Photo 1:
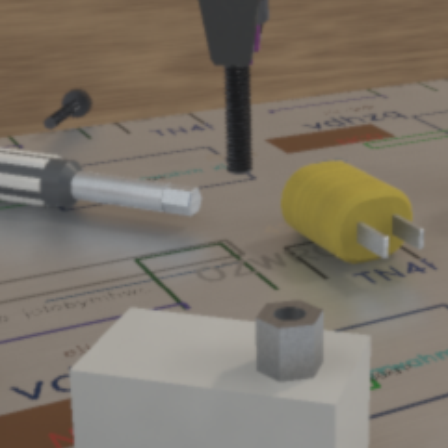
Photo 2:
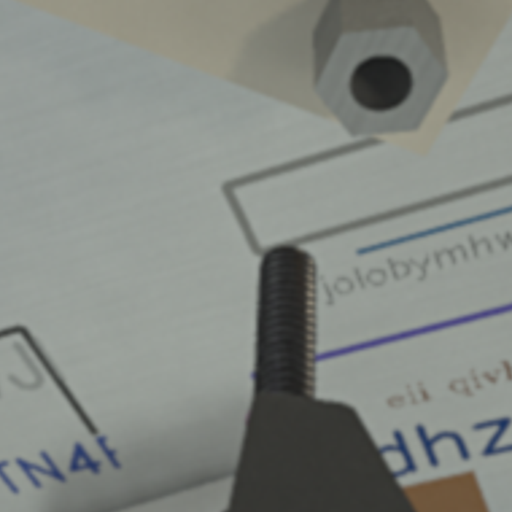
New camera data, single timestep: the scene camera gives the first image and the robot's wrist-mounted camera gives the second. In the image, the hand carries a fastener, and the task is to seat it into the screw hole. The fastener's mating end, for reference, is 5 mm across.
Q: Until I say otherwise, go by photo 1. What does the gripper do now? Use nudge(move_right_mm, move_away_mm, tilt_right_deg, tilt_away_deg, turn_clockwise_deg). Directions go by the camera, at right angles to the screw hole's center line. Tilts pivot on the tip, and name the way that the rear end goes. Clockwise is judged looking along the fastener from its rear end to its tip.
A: nudge(9.4, 0.1, 0, 3, 0)
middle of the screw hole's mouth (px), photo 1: [289, 313]
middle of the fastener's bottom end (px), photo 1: [239, 170]
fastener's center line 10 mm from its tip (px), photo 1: [238, 120]
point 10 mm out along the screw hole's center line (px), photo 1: [289, 267]
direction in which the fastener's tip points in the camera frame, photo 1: [-0.02, 0.92, 0.38]
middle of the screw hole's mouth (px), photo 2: [381, 83]
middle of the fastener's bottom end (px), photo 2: [287, 265]
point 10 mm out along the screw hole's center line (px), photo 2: [385, 139]
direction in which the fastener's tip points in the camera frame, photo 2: [0.02, -0.78, 0.63]
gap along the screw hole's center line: 30.2 mm
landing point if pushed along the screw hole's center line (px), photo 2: [289, 76]
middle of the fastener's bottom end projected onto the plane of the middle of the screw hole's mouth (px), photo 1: [242, 314]

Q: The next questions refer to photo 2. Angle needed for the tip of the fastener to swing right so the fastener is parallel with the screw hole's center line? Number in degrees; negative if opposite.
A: -1
